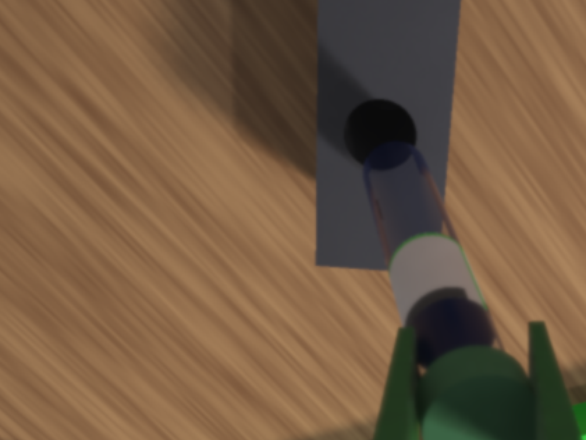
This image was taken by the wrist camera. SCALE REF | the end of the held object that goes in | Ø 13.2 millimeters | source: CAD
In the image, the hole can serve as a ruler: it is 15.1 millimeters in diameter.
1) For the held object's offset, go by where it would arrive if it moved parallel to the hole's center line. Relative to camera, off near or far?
Far
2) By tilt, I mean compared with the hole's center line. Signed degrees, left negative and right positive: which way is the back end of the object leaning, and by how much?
+9°
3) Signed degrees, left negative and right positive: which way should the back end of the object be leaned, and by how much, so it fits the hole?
-9°
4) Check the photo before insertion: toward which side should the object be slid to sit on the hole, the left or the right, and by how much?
The left, 3.9 mm
